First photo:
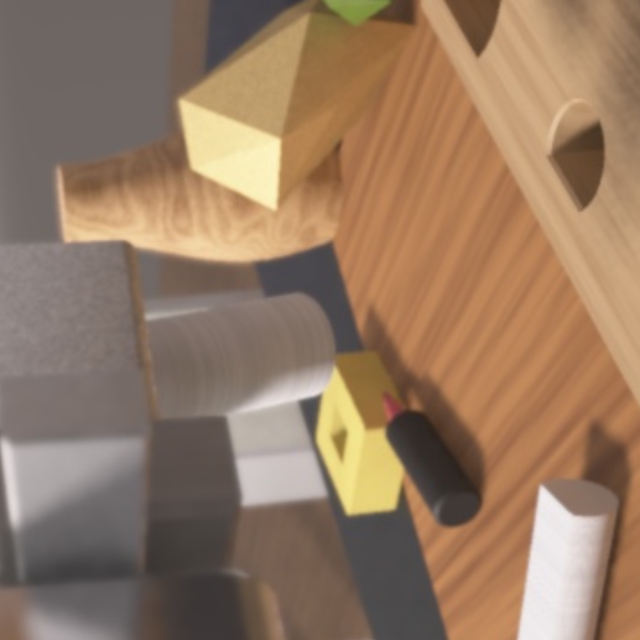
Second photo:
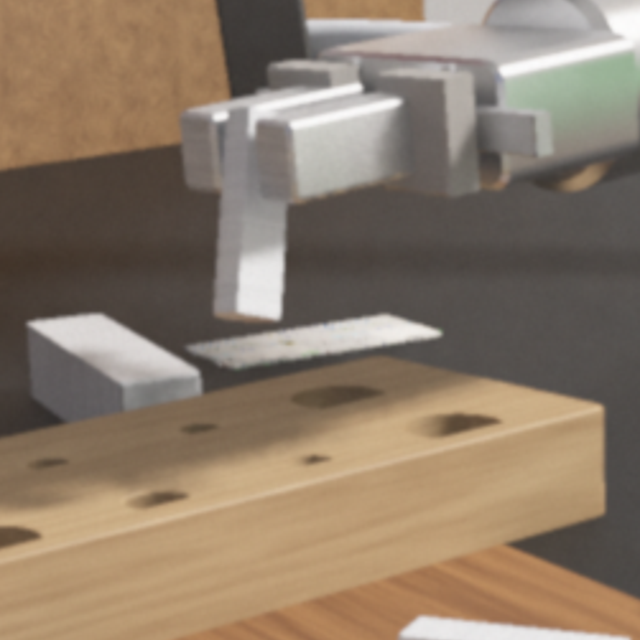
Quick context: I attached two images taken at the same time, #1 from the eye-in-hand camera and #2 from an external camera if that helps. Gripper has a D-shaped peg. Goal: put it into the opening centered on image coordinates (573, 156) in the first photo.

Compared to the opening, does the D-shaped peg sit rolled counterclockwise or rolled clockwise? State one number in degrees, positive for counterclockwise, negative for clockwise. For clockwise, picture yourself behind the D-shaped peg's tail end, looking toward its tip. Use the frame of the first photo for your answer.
+2
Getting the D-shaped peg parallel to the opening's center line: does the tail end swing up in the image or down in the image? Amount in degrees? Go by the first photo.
4° up
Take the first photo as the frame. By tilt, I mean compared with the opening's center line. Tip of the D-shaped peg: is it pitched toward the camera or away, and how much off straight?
Away, 20°
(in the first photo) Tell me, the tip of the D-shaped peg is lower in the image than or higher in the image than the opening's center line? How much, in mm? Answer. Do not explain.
23.6 mm lower
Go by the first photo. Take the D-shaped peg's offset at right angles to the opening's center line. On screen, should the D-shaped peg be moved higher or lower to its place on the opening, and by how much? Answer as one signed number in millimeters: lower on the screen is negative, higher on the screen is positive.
+23.6 mm
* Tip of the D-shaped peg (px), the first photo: (302, 344)
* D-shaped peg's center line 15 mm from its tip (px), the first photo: (215, 363)
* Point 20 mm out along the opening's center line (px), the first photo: (443, 167)
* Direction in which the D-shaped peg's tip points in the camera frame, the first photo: [0.88, -0.21, 0.43]
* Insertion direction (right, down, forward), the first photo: [0.99, -0.11, 0.11]
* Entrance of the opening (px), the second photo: (155, 499)
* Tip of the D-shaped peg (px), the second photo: (246, 316)
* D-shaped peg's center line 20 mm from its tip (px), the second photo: (252, 230)
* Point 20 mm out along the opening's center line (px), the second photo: (150, 416)
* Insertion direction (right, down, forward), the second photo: [0.04, 0.97, 0.25]
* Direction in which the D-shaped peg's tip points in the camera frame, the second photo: [-0.06, 0.99, -0.09]
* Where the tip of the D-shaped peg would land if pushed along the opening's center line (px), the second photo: (255, 496)
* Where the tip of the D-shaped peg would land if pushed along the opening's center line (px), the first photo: (582, 317)
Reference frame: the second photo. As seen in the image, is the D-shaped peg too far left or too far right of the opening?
Too far right
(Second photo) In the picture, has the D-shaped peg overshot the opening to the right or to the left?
It has overshot to the right.
